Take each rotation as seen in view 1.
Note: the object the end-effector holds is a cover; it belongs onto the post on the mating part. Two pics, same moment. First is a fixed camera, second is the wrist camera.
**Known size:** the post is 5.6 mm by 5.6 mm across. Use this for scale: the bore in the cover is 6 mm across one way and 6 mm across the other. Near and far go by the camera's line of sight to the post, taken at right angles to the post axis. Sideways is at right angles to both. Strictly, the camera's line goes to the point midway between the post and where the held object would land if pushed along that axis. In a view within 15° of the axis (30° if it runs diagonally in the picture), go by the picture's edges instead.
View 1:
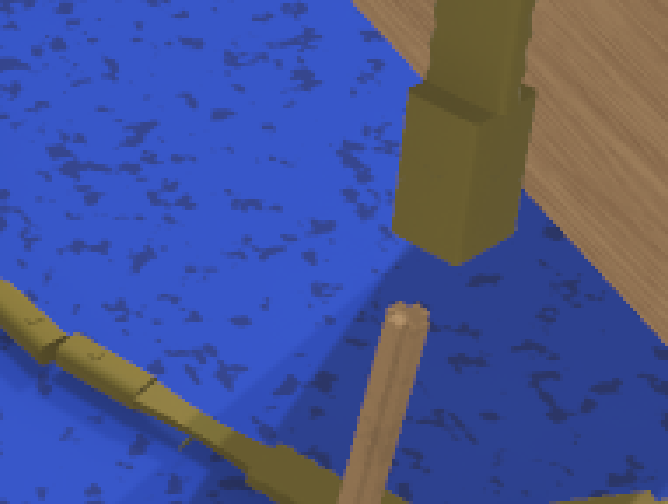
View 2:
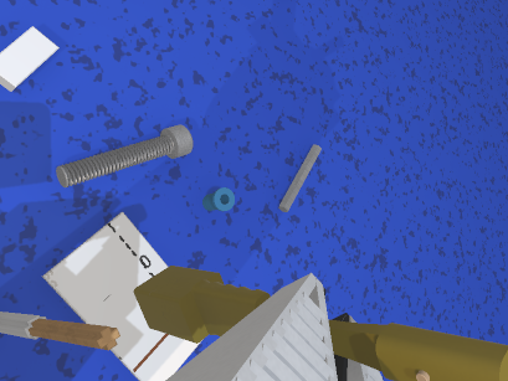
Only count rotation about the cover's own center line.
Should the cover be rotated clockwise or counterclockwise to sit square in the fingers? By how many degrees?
19° counterclockwise

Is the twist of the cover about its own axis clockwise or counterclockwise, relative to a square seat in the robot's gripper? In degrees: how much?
19° clockwise
